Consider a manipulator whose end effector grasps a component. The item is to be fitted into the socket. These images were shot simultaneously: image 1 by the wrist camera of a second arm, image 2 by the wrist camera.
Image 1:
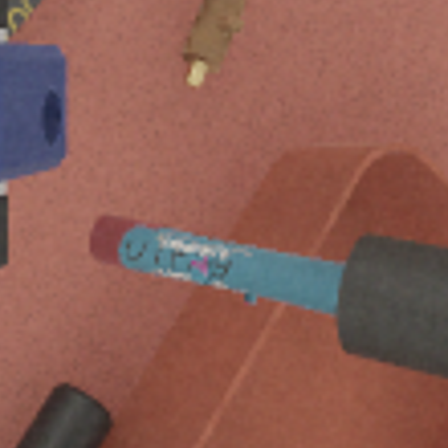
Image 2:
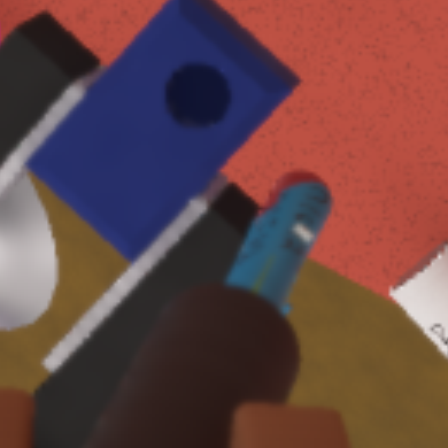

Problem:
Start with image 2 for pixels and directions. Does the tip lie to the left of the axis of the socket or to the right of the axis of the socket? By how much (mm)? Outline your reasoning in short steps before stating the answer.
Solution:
Tip at (302, 196), socket at (197, 96)
Gap along the axis ≈ 7.2 mm
Pushed straight in, it lands at (306, 187)
Its miss has a component of 111.3 px to the right
Scale that way ≈ 8.47 px/mm
Offset = 111.3 / 8.47 = 13.1 mm
Final answer: 13.1 mm right

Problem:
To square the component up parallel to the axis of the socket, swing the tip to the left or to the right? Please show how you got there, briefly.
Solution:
Tip at (302, 196)
50 mm back along its center line: (194, 413)
If it were straight, that would be at (260, 278)
The difference has a component of 64.9 px to the left
At about 11.01 px/mm, that's 64.9 / 11.01 = 5.9 mm
Its tail end leans asin(5.9 / 50) = 7° that way, so its tip points to the right
Final answer: Left

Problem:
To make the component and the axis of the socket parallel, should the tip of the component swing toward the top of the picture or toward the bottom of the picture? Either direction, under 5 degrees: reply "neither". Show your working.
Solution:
Tip at (302, 196)
50 mm back along its center line: (194, 413)
If it were straight, that would be at (260, 278)
The difference has a component of 143.8 px toward the bottom of the picture
At about 10.71 px/mm, that's 143.8 / 10.71 = 13.4 mm
Its tail end leans asin(13.4 / 50) = 16° that way, so its tip points toward the top of the picture
Final answer: Down

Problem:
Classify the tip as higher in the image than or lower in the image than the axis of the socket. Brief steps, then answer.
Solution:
Tip at (302, 196), socket at (197, 96)
Gap along the axis ≈ 7.2 mm
Pushed straight in, it lands at (306, 187)
Its miss has a component of 88.6 px toward the bottom of the picture
Scale that way ≈ 8.4 px/mm
Offset = 88.6 / 8.4 = 10.5 mm
Final answer: Lower
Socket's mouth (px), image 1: (52, 117)
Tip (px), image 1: (102, 238)
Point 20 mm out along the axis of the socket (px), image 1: (191, 119)
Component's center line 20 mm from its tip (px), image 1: (231, 265)
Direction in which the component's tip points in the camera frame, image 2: [0.33, -0.44, 0.84]
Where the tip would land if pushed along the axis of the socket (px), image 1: (54, 235)
